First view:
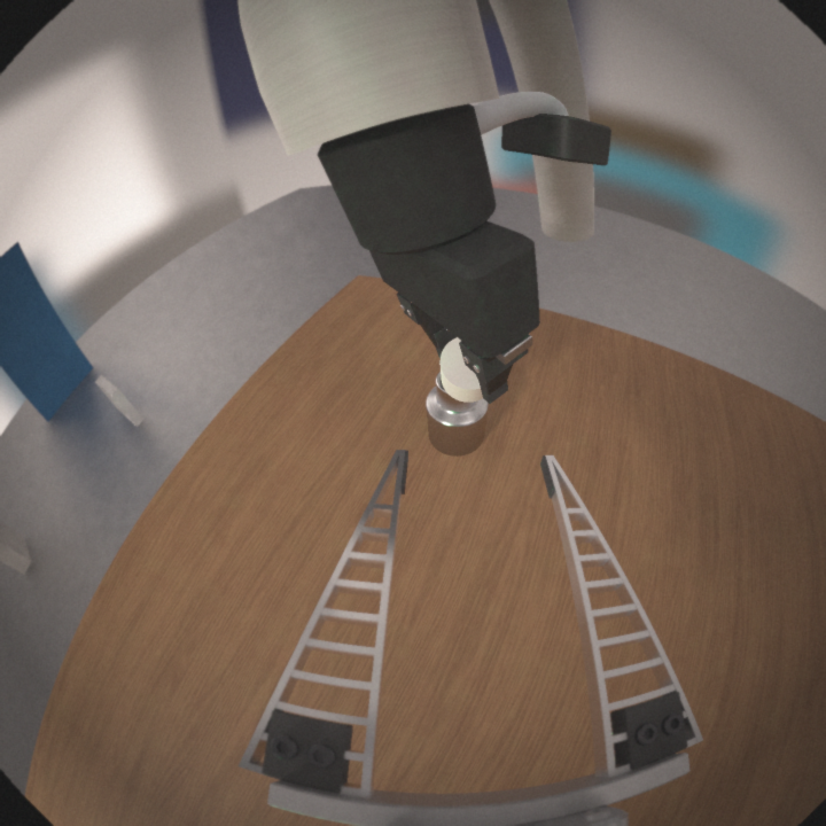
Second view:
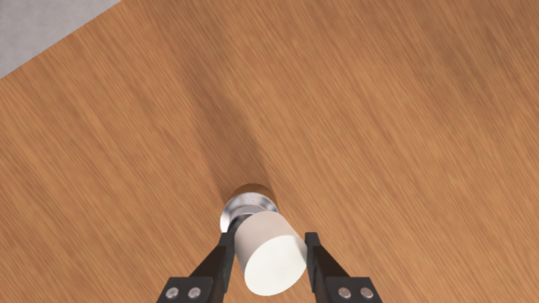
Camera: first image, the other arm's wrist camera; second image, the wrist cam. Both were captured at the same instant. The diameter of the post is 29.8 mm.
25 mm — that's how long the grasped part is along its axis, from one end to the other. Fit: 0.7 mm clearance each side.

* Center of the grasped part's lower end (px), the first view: [467, 376]
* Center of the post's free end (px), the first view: [457, 378]
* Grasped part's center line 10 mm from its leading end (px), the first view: [468, 370]
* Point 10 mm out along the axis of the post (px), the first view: [457, 368]
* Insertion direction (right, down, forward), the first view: [0.05, 0.62, 0.78]
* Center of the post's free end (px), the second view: [248, 235]
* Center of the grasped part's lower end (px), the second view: [261, 237]
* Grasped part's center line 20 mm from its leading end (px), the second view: [274, 259]
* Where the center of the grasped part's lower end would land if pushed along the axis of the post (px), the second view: [261, 232]
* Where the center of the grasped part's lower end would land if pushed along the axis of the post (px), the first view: [467, 384]
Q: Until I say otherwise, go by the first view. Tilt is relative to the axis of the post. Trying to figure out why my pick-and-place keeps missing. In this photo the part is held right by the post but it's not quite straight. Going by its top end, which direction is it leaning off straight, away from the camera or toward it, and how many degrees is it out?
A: Toward the camera, 24.2°
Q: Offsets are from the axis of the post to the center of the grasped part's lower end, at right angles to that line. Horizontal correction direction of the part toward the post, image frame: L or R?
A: L
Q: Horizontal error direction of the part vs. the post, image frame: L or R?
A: R
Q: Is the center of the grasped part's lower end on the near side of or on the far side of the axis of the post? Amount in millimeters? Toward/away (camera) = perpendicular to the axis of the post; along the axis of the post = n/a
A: Near side, 5 mm
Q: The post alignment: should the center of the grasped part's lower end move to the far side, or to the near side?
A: Far side
